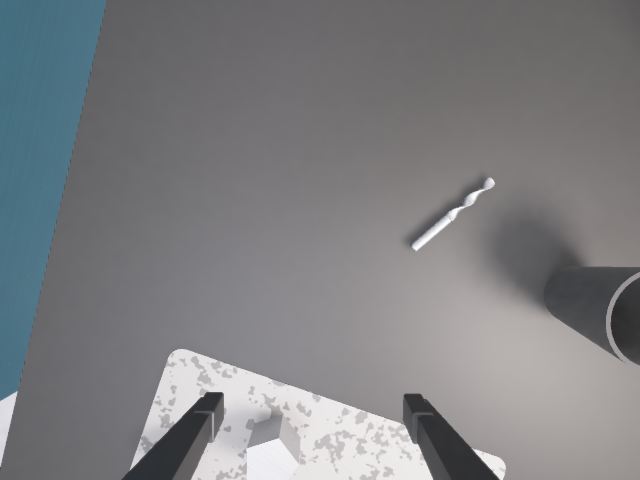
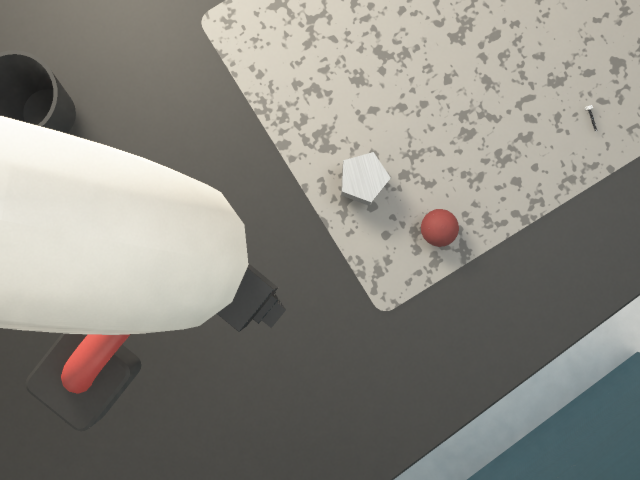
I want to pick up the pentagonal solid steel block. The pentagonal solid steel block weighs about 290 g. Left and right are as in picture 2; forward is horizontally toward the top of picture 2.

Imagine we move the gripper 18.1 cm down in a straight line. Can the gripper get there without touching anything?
No
